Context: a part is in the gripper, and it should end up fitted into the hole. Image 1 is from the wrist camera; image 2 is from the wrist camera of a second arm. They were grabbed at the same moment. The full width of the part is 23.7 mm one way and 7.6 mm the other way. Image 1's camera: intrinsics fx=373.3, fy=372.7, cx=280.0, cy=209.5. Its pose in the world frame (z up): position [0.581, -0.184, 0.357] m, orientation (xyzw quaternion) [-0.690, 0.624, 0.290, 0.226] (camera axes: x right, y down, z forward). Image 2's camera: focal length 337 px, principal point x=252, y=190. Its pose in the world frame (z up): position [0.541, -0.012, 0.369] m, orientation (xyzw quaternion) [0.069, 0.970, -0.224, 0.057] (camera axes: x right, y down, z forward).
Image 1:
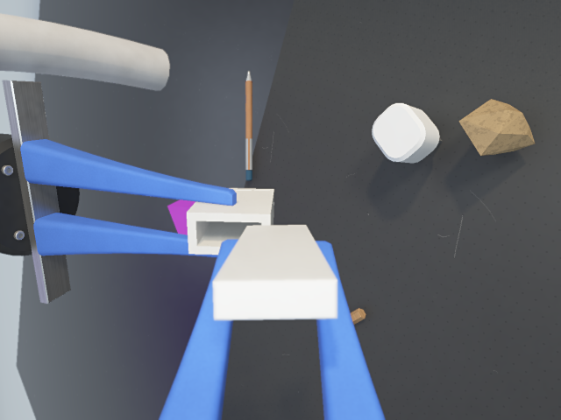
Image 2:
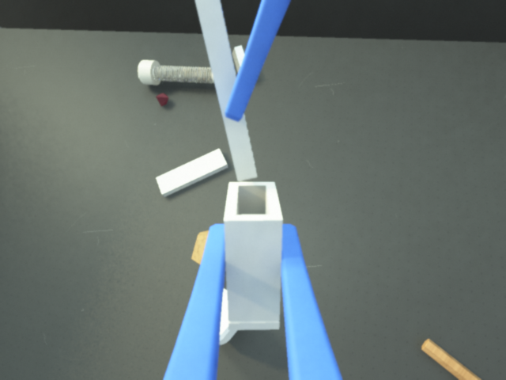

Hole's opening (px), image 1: x=228, y=234
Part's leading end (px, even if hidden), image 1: x=276, y=234
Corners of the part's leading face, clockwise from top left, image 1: x=248, y=226, x=304, y=225, x=304, y=242, x=249, y=242
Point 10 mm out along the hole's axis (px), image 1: x=225, y=243
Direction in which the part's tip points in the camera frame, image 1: [-0.01, -0.09, 1.00]
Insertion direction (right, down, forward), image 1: [0.02, -0.29, 0.96]
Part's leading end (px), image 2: x=246, y=171
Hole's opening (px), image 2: x=252, y=198
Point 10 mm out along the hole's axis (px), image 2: x=252, y=172
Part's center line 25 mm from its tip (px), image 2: x=233, y=110
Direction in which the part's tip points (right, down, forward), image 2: [0.20, 0.92, 0.34]
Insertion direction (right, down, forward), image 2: [0.00, 0.93, 0.37]
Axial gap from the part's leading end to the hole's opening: 4 mm
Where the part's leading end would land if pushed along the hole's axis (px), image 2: x=246, y=179
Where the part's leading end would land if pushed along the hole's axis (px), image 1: x=277, y=231

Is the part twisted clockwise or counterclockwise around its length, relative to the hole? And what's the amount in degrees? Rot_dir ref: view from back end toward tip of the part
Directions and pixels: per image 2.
2 degrees counterclockwise

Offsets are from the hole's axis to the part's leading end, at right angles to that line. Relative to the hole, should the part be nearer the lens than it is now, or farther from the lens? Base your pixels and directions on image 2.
Nearer

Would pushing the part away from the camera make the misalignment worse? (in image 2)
Yes

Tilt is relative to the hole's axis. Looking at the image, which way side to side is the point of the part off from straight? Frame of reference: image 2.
Right

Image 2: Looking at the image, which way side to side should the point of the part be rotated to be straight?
Left

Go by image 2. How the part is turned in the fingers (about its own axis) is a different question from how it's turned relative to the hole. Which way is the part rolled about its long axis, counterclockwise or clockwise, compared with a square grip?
Counterclockwise

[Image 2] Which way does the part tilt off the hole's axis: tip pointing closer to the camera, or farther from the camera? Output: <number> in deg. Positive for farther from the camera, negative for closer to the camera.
-1
